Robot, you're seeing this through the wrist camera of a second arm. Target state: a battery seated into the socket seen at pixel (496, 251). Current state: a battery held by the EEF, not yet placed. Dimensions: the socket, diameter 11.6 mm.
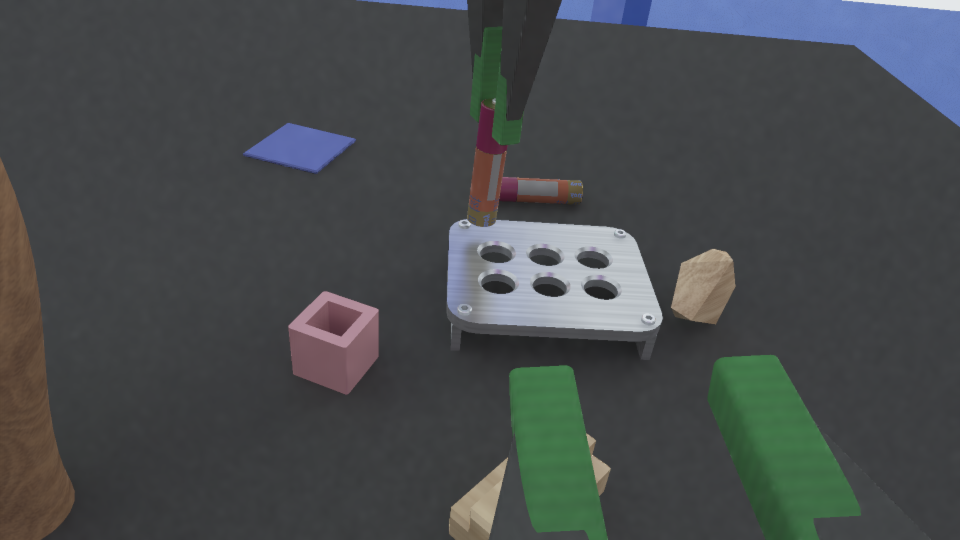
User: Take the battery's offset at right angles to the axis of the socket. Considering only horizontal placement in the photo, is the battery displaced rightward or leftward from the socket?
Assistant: It's displaced leftward.
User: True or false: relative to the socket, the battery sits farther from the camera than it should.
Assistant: True
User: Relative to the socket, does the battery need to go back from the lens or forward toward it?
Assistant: Forward toward the lens, 10.0 mm.
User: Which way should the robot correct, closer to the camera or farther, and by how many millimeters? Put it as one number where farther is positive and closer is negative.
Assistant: -10.0 mm
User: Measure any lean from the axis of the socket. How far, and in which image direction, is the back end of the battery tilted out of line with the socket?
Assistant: 2° to the right
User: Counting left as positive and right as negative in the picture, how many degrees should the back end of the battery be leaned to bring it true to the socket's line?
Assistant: 2°
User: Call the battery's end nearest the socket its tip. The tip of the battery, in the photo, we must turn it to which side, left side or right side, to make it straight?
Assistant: right
